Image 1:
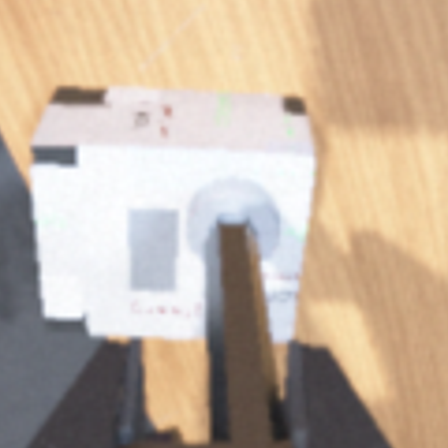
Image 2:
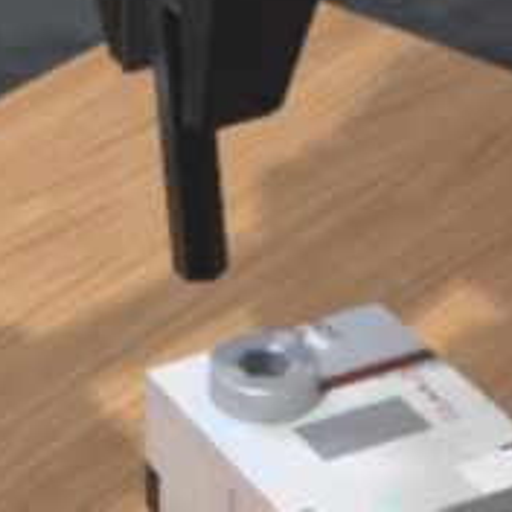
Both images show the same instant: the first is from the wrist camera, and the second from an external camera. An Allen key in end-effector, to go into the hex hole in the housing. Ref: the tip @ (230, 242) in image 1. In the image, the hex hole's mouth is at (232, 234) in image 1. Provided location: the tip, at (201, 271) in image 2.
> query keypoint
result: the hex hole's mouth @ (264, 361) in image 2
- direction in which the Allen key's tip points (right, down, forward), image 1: [-0.04, -0.55, 0.83]
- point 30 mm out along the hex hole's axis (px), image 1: (232, 326)
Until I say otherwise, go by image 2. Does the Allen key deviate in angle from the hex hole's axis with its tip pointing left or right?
right
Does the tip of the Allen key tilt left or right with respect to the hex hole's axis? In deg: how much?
right, 5°
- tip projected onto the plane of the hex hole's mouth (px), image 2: (199, 384)
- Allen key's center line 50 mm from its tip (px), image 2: (177, 19)
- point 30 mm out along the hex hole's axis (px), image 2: (267, 218)
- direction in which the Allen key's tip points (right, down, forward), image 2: [0.12, 0.91, 0.39]
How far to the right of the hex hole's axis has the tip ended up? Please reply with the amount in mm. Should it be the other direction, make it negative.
-11.4
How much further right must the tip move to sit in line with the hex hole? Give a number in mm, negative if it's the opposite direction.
11.4
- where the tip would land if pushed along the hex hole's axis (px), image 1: (231, 175)
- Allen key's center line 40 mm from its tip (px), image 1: (243, 387)
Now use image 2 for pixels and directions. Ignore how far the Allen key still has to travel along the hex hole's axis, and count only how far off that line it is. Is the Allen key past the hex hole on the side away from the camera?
No
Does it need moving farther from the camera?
Yes.
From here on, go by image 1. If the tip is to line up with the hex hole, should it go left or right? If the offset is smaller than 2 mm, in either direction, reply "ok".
ok
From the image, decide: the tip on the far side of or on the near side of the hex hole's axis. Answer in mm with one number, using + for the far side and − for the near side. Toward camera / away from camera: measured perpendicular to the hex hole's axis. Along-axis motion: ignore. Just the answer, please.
-14.0
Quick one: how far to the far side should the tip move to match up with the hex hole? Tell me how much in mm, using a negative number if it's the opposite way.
14.0
